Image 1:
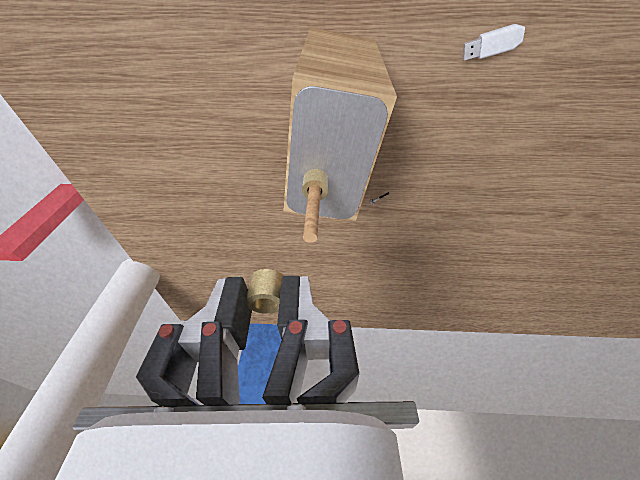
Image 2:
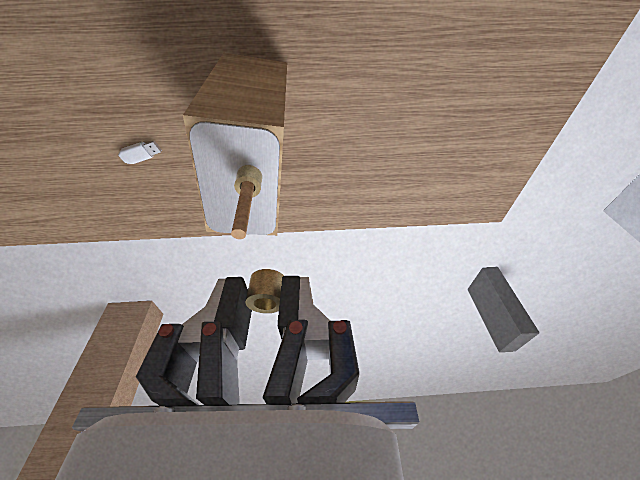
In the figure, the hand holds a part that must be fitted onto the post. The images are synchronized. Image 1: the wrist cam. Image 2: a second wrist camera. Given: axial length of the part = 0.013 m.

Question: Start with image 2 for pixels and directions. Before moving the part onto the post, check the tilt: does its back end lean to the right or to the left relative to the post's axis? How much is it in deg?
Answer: left, 3 degrees
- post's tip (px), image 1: [310, 237]
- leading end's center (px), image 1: [268, 279]
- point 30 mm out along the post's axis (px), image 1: [305, 286]
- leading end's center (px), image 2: [268, 279]
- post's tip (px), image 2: [238, 234]
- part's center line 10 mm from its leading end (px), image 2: [265, 298]
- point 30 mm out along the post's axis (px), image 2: [229, 283]
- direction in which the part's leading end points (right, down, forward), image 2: [-0.01, -0.73, 0.68]
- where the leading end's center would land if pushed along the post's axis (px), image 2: [271, 234]
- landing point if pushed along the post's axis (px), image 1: [277, 235]
